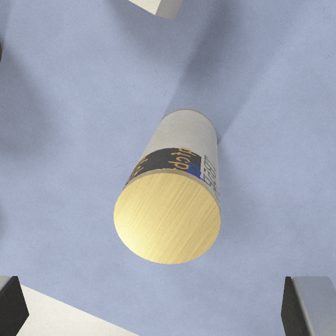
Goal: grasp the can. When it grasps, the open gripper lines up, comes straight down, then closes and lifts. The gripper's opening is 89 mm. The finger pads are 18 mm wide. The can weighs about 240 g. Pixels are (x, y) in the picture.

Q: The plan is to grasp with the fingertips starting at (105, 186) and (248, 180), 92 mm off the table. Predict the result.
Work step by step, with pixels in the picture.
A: Way in: clear.
The fingers overlap it by 42 mm from their tips.
Width at the pads: 52 mm
Once gripped, the pads press on it head-on.
Weight: about 240 g
Center of mass: (179, 168), 1 mm horizontally from the middle of where it's gripped
The pads can hold that.
Answer: It's held firmly, and lifts cleanly.
